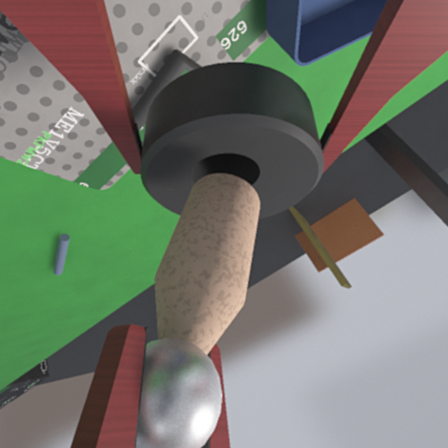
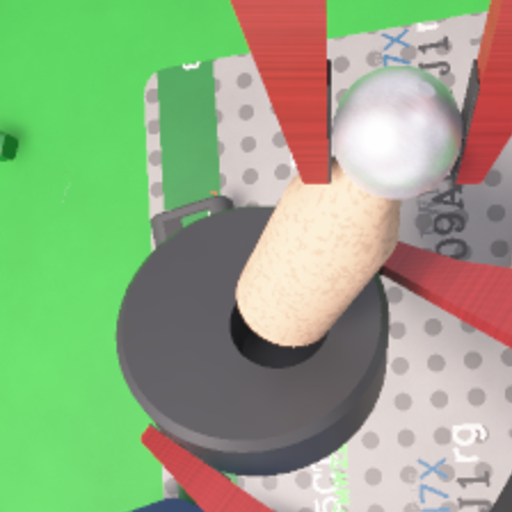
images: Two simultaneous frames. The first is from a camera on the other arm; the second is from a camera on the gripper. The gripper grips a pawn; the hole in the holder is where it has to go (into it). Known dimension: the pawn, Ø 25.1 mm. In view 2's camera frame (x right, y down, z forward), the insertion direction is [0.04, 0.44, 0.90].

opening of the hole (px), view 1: (225, 175)
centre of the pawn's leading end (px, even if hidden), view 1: (224, 201)
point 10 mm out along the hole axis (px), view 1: (226, 197)
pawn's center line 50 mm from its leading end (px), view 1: (186, 333)
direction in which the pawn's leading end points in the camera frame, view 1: [0.23, -0.68, 0.70]
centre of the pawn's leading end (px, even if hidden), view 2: (286, 300)
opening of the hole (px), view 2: (279, 321)
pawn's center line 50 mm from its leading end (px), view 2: (365, 180)
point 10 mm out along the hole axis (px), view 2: (275, 304)
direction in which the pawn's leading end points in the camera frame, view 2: [-0.35, 0.44, 0.83]
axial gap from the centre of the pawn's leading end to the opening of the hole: 14 mm
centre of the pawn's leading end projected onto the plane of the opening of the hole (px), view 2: (291, 324)
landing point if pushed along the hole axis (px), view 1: (223, 170)

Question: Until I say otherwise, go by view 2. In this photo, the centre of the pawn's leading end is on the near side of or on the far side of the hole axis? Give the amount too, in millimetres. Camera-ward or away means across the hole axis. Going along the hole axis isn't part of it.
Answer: near side, 2 mm

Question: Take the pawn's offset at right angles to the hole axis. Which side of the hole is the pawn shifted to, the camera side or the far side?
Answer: The camera side, 2 mm.

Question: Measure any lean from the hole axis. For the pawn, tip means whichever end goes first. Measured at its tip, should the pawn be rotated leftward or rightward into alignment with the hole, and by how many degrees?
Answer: Rightward, 22°

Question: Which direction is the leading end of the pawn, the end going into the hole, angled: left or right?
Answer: left

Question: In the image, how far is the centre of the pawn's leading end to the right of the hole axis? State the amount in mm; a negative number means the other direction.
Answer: 3

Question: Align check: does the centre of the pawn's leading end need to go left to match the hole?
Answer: yes

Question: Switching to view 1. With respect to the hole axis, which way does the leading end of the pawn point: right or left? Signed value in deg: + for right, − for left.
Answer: 12

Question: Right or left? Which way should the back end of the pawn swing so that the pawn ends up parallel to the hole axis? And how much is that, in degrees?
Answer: right, 12°

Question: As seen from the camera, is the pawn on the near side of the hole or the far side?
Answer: near

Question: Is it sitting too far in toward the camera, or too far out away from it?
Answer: Too far in toward the camera
